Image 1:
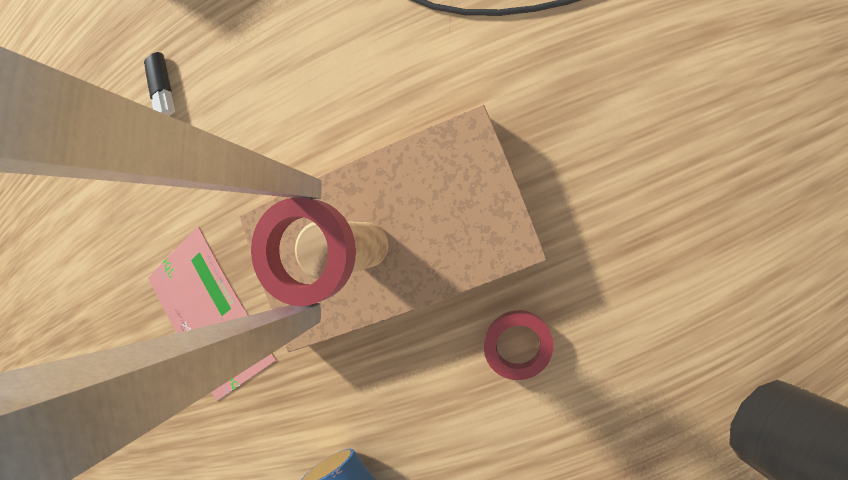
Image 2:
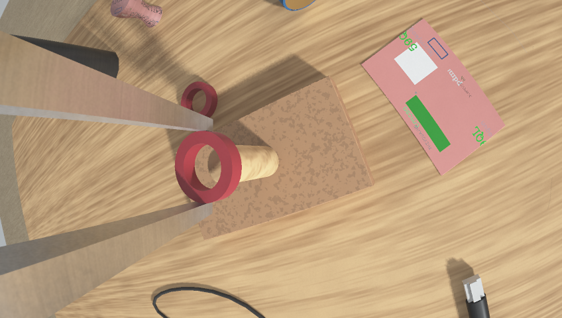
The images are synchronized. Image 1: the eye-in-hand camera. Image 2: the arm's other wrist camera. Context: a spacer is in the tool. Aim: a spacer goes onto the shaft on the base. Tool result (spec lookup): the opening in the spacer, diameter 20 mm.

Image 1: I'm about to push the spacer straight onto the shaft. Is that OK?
Yes. It's lined up and straight, so push it straight on.
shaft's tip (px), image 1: (319, 250)
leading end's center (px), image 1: (308, 250)
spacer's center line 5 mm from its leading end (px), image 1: (300, 251)
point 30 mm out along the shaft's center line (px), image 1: (270, 256)
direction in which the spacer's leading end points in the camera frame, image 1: [0.18, -0.01, 0.98]
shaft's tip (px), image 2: (222, 164)
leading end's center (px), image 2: (212, 166)
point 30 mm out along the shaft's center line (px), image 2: (179, 167)
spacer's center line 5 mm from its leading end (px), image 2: (205, 166)
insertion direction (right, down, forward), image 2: [0.36, -0.01, 0.93]
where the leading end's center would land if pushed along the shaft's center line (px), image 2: (222, 165)
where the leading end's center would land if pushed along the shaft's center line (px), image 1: (319, 249)
